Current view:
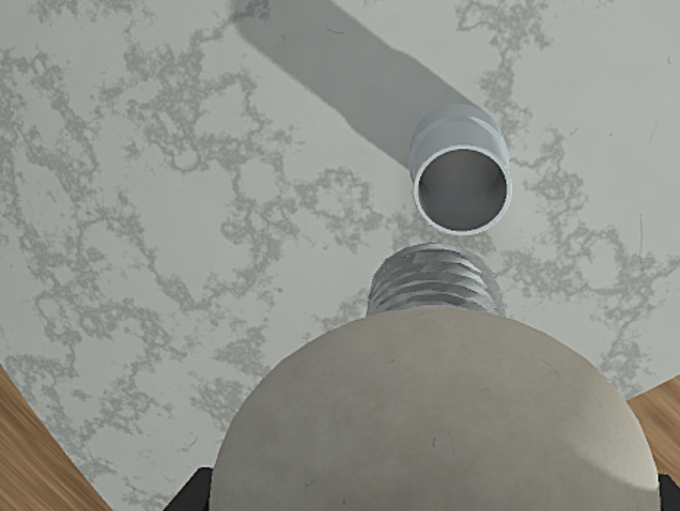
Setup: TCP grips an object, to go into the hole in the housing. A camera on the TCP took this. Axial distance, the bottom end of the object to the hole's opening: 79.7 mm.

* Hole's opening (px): [462, 191]
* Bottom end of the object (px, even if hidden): [435, 296]
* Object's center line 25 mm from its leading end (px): [435, 368]
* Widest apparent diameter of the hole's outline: 89 px
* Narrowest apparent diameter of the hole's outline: 82 px
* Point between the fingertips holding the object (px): [434, 495]
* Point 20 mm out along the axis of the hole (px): [465, 215]
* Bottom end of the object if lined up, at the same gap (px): [479, 325]
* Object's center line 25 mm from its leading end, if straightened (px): [436, 367]
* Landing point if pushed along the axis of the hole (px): [433, 170]
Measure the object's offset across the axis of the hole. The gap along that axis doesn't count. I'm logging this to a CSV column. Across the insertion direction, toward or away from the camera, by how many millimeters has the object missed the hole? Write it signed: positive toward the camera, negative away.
7.4
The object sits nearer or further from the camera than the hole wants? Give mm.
Nearer, 7.4 mm.
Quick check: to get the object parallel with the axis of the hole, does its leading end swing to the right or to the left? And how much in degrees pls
0°
